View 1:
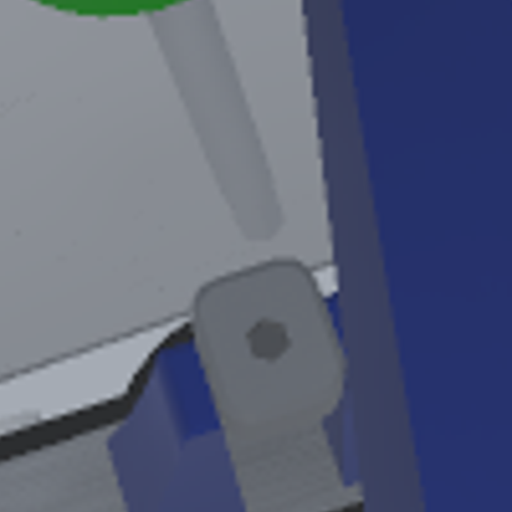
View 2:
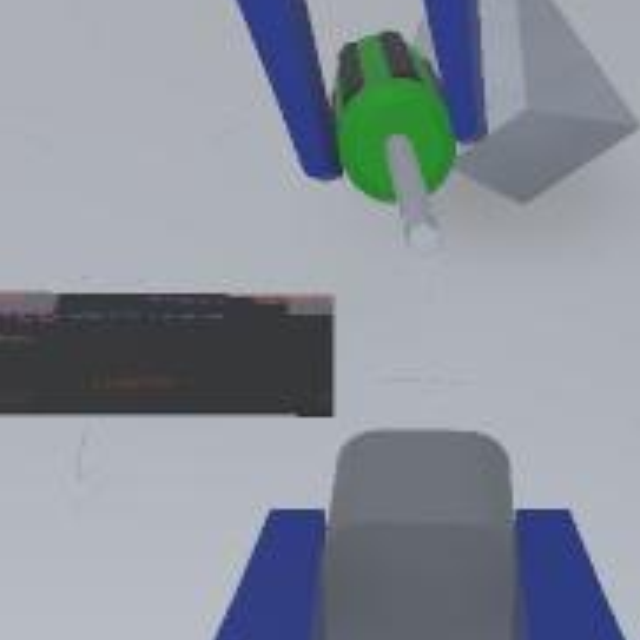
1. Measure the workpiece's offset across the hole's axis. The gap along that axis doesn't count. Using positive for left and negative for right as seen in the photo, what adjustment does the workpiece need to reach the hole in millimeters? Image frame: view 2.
-1.6 mm
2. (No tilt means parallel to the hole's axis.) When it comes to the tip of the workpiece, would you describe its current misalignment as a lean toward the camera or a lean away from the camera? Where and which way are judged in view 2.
Toward
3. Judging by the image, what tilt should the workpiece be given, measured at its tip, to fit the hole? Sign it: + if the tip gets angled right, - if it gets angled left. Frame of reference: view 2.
-5°
